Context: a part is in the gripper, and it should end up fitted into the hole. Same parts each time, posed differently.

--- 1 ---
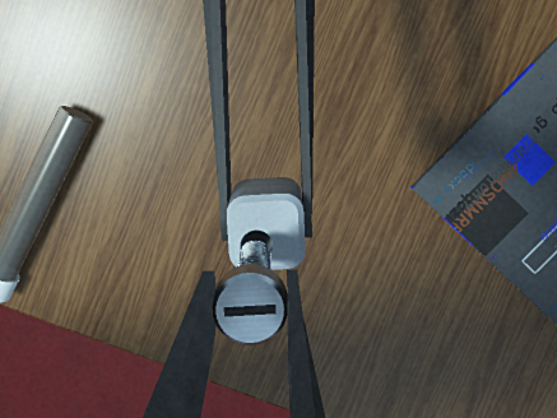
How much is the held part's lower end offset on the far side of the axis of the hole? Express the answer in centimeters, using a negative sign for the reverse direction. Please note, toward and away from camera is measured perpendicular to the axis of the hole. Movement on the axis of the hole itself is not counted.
0.00
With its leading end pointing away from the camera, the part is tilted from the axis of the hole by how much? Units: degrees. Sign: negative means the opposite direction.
0

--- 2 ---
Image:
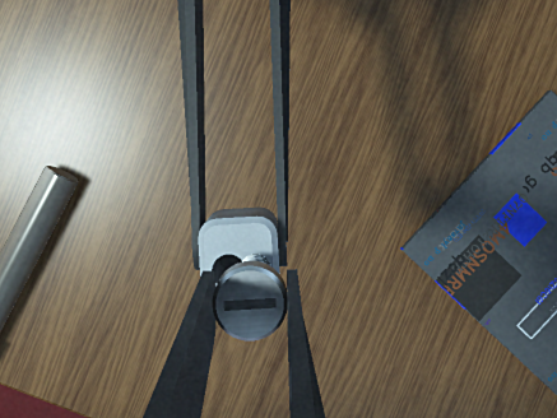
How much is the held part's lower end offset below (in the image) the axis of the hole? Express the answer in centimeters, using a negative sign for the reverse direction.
-0.09
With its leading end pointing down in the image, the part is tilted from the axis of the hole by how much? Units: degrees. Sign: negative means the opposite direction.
0

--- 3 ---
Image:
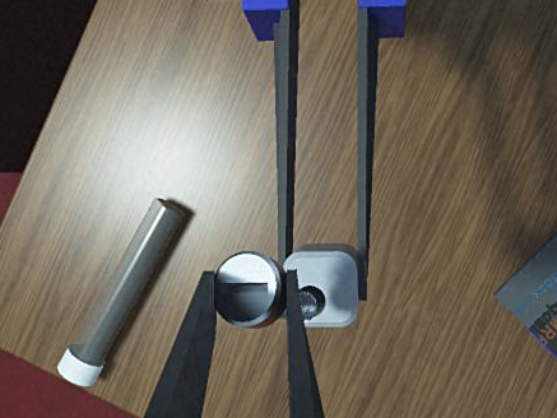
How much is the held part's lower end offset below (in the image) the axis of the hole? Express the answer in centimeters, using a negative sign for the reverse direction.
-0.21
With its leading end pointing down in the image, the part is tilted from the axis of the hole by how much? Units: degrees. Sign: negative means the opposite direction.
16
